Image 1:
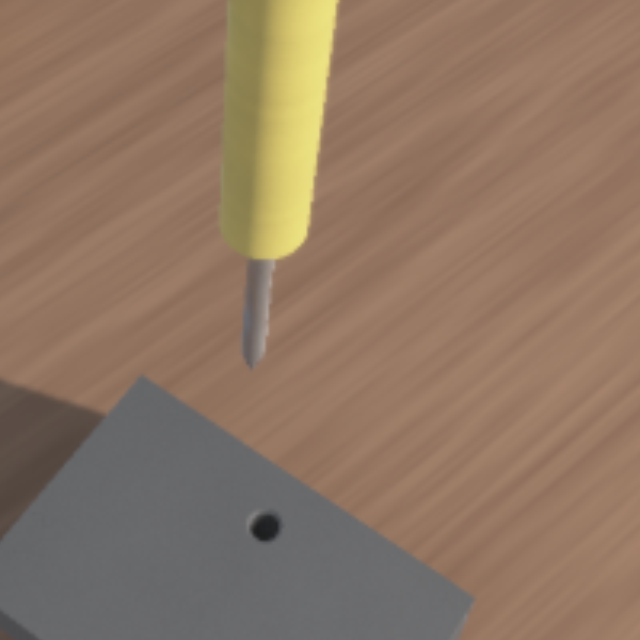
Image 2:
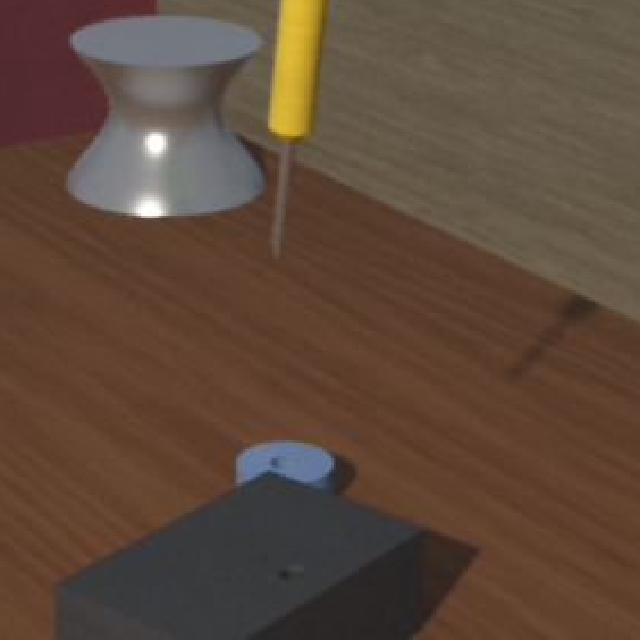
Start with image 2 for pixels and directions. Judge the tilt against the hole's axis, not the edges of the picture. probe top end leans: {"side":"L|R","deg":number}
{"side":"R","deg":5}

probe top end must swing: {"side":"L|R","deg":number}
{"side":"L","deg":5}

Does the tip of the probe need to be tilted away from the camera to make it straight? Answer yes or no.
no

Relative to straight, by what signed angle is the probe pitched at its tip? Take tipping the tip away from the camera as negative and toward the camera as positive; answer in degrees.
-4°

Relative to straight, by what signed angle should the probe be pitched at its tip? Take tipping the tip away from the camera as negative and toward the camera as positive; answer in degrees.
+4°

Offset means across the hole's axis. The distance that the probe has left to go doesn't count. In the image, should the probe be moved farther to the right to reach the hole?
Yes

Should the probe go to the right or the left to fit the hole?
It should go to the right.

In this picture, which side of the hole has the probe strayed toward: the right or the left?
It has strayed toward the left.
